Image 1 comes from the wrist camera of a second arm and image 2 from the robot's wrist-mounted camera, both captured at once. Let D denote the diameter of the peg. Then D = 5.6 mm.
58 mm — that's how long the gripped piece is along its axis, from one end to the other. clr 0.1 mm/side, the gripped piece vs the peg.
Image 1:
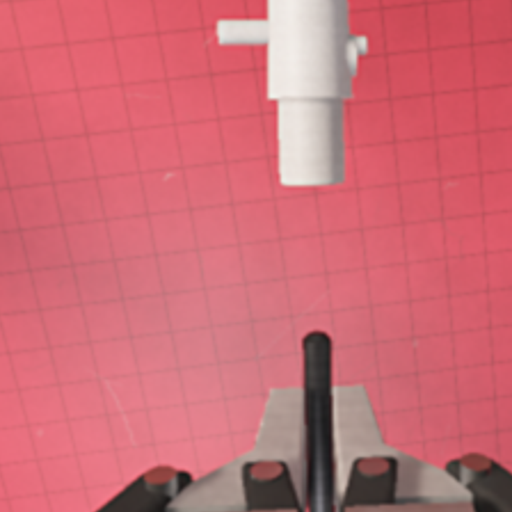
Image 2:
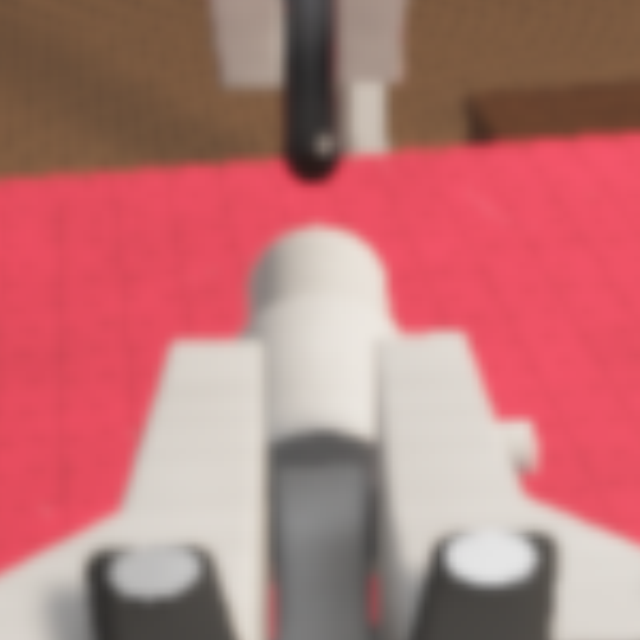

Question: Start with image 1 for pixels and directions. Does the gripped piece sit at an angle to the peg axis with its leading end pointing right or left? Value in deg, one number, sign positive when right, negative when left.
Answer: 0
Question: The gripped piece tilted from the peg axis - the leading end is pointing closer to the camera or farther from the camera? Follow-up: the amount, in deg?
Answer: 0 deg
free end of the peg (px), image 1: (316, 332)
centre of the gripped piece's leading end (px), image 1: (313, 183)
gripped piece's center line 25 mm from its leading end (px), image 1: (309, 35)
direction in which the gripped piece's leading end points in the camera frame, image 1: [0.01, 0.98, 0.20]
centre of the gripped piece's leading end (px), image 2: (315, 288)
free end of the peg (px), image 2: (312, 165)
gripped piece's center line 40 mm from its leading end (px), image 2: (323, 575)
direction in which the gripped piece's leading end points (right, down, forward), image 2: [-0.07, -0.37, 0.93]
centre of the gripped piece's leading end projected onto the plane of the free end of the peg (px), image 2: (311, 151)
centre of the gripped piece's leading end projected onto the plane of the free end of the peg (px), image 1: (316, 334)
